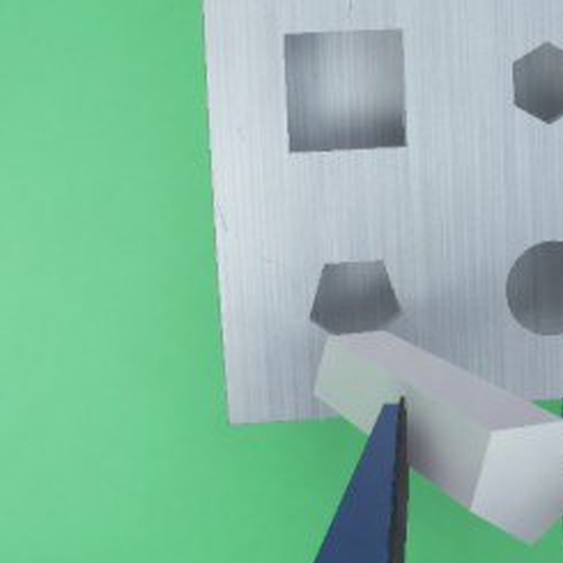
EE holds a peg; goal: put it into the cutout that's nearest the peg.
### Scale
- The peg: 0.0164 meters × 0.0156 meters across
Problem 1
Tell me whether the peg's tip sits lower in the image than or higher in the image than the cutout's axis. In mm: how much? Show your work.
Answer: Tip at (357,373), cutout at (355,301)
Gap along the axis ≈ 6.6 mm
Pushed straight in, it lands at (353,363)
Its miss has a component of 61.8 px down in the image
Scale that way ≈ 5.53 px/mm
Offset = 61.8 / 5.53 = 11.2 mm
Answer: lower, 11.2 mm
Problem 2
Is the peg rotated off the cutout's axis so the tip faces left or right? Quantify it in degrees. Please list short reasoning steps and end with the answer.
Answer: Tip at (357,373)
50 mm back along its center line: (477,447)
If it were straight, that would be at (399,467)
The difference has a component of 79.3 px right
At about 7.38 px/mm, that's 79.3 / 7.38 = 10.7 mm
Its tail end leans asin(10.7 / 50) = 12° that way, so its tip points left
Answer: left, 12°
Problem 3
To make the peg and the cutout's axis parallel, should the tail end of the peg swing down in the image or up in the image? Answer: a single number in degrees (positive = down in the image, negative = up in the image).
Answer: +2
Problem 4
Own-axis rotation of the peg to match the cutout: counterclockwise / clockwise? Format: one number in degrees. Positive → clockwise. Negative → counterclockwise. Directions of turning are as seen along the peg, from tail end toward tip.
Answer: -1
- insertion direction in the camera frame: [-0.15, -0.20, 0.97]
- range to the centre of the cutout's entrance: 21.3 cm
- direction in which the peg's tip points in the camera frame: [-0.36, -0.15, 0.92]
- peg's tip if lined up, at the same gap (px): (359,309)
